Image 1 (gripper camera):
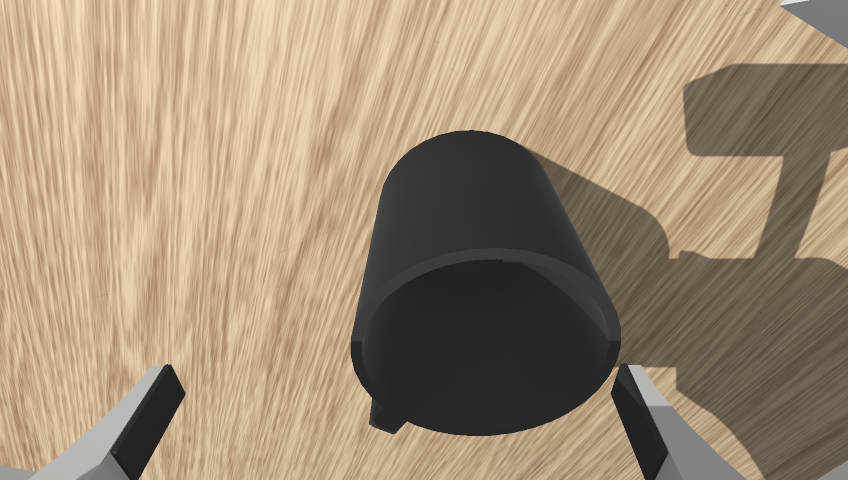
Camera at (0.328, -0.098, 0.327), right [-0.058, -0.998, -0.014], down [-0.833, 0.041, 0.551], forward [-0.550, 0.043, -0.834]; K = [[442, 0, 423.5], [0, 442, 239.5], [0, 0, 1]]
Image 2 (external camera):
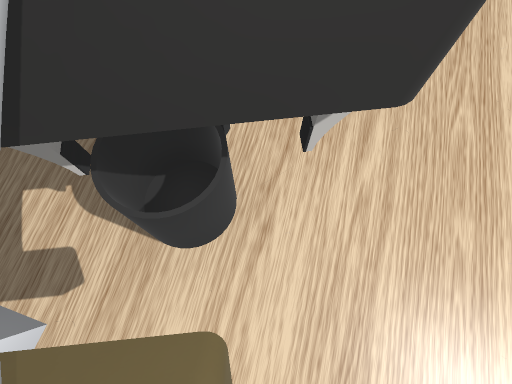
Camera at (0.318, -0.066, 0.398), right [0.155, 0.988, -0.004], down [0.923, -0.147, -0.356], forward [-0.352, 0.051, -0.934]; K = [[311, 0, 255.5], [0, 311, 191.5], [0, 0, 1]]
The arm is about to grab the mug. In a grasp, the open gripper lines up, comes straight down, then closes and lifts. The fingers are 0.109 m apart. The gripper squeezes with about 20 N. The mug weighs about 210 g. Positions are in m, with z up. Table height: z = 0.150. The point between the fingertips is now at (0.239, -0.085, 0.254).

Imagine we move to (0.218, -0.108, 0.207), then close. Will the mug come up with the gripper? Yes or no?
Yes

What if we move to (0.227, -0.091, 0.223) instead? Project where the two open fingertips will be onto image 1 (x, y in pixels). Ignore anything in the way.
(256, 322) and (592, 321)

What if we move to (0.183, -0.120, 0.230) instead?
(359, 421) and (661, 421)
